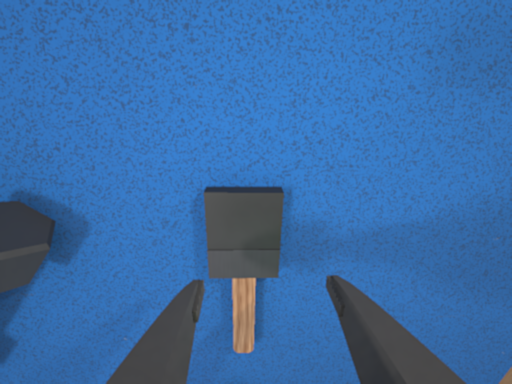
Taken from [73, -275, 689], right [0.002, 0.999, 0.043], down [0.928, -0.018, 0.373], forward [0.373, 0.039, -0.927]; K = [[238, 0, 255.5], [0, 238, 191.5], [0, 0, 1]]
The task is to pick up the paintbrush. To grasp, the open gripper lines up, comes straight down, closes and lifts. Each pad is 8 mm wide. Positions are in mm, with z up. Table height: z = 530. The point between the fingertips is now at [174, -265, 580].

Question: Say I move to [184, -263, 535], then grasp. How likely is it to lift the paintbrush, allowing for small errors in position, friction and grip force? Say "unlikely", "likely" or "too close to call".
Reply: unlikely

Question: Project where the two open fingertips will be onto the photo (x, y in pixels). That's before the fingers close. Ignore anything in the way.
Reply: [217, 251] and [308, 248]

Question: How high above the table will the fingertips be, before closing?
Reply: 5 mm

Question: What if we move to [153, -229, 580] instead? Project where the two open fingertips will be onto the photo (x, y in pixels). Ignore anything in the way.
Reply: [267, 253] and [393, 249]

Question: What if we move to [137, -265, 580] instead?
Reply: [198, 229] and [333, 226]

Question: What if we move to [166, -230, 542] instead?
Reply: [260, 235] and [356, 233]

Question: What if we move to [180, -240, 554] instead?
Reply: [246, 261] and [346, 258]

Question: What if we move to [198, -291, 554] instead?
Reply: [175, 285] and [274, 281]

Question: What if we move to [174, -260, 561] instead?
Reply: [216, 262] and [323, 259]

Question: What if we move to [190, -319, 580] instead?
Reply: [115, 308] and [234, 304]

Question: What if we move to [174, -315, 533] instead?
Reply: [147, 240] and [241, 238]
